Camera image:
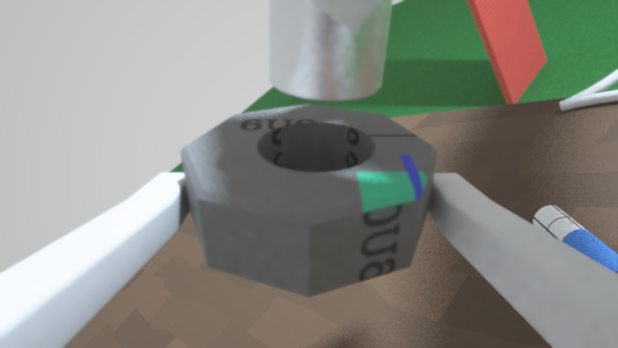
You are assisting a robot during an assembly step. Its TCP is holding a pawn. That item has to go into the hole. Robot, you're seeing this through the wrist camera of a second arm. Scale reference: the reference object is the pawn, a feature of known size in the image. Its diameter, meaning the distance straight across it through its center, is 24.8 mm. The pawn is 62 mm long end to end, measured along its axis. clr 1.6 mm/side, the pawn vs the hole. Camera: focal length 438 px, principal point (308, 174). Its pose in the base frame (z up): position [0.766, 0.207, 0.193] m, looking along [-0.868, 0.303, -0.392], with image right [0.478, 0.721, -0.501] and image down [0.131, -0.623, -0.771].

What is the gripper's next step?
Swing the pawn's tail end 2° to the left and 2° further from the camera, pivoting on its leading end. Shift the pawn 1.9 mm to the left. Then push it straight in.
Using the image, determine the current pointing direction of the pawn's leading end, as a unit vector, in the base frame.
[-0.35, -0.41, -0.84]
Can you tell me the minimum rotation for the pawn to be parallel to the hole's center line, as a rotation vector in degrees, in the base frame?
[1, -3, 1]
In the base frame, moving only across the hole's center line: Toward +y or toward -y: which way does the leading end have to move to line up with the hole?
-y
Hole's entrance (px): (316, 144)
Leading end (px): (325, 81)
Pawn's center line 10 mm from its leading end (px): (328, 35)
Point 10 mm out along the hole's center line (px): (316, 104)
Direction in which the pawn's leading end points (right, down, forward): [-0.04, 0.86, 0.51]
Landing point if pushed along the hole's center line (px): (324, 143)
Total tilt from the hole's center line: 3°
